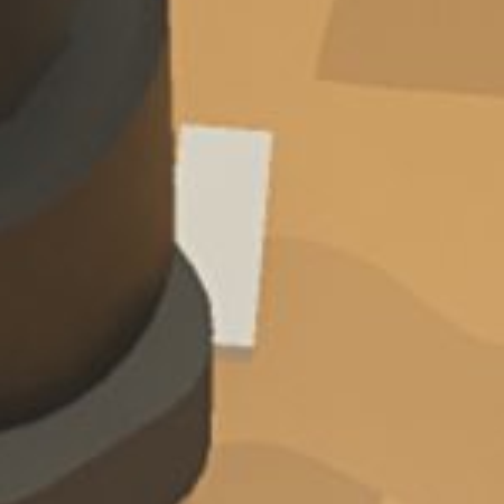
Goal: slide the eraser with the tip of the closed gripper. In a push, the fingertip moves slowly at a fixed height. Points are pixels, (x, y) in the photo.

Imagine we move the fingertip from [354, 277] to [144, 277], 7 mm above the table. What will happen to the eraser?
It slides, and turns clockwise by about 50° (seen from above).
